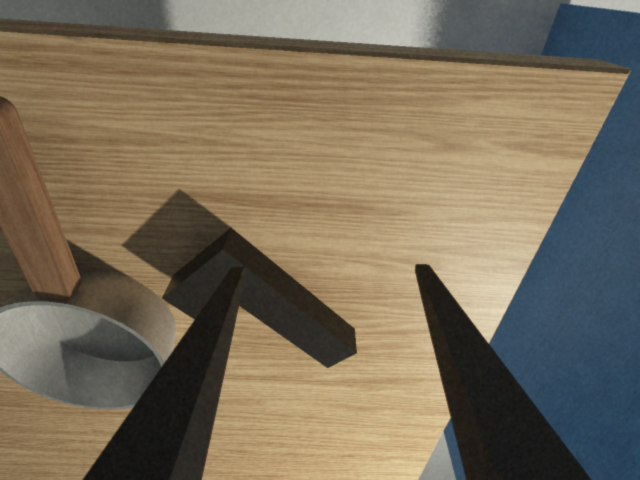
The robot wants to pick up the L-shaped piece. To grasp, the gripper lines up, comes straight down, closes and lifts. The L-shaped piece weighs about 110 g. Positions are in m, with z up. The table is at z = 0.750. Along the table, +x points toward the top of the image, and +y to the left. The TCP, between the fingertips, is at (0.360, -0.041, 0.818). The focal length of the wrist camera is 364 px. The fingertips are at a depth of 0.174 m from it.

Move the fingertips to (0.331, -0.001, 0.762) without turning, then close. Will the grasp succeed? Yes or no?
No

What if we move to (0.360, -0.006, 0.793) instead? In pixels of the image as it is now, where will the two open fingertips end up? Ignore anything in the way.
(188, 239) and (339, 237)

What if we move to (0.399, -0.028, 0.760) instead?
(231, 146) and (380, 142)

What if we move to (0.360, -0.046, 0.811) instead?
(259, 259) and (423, 257)

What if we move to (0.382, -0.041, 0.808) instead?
(243, 219) and (418, 216)

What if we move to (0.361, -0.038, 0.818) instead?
(240, 267) and (410, 265)

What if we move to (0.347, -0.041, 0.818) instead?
(248, 289) and (410, 288)
